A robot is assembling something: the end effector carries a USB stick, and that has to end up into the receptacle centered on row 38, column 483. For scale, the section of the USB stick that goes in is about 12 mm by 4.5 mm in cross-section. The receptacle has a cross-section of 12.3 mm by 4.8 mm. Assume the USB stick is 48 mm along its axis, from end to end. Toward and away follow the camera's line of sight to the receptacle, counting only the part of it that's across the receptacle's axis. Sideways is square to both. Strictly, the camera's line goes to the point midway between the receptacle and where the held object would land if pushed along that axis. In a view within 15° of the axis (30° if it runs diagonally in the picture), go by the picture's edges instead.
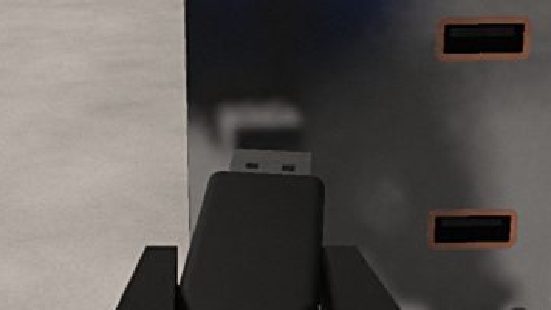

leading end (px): (272, 163)
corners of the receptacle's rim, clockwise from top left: (444, 24), (525, 22), (522, 53), (442, 54)
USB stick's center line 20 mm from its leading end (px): (261, 230)
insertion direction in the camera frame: [0.00, -0.26, 0.96]
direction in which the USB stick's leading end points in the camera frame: [0.14, -0.35, 0.93]
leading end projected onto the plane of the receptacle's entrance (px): (270, 149)

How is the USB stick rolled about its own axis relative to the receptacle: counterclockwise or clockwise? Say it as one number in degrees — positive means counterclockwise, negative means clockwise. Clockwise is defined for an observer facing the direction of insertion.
-1

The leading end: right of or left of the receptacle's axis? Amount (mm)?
36.9 mm left

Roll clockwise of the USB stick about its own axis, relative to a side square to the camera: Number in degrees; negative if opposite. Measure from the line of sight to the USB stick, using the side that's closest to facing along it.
-7

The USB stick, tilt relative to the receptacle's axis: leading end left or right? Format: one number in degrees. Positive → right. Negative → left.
9
